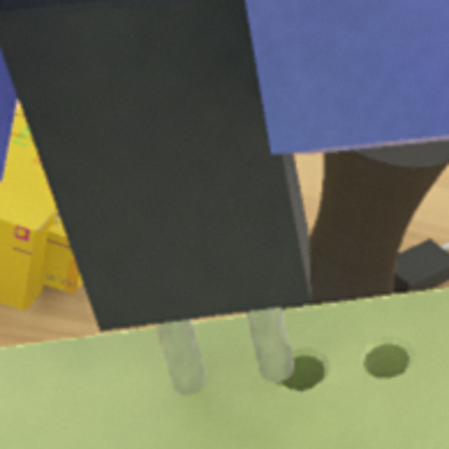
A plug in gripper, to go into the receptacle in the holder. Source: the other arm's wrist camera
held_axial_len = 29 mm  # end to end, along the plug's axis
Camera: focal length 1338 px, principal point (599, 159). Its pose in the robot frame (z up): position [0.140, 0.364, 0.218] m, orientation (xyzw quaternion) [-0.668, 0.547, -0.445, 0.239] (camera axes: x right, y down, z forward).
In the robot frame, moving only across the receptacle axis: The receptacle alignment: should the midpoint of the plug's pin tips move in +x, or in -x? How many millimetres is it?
+x, 1 mm

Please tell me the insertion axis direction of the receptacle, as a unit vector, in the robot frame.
[0.17, -0.31, -0.94]

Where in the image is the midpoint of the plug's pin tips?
(234, 375)

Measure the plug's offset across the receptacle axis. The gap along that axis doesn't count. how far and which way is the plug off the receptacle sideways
6 mm left

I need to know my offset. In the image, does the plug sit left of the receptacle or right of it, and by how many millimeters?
Left of it, 6 mm

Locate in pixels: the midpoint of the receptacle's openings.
(344, 363)

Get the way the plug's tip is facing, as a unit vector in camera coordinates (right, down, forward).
[0.00, 0.76, 0.65]

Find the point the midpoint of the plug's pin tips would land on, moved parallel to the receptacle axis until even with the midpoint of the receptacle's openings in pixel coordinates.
(234, 377)

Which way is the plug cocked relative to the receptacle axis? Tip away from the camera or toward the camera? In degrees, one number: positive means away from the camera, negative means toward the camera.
-1

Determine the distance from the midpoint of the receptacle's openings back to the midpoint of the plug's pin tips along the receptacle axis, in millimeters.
0 mm

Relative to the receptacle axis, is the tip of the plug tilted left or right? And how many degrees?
right, 1°

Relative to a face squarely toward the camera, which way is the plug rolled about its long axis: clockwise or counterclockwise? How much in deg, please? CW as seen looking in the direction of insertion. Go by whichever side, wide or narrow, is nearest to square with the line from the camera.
clockwise, 11°

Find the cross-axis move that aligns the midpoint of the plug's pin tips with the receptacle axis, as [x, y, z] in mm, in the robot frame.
[1.2, -6.0, 2.2]

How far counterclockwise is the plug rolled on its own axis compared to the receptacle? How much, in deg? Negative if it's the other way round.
-1

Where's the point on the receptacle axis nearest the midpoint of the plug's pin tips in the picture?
(343, 361)

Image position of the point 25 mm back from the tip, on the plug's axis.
(142, 30)

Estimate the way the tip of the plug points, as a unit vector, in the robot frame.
[0.16, -0.32, -0.93]
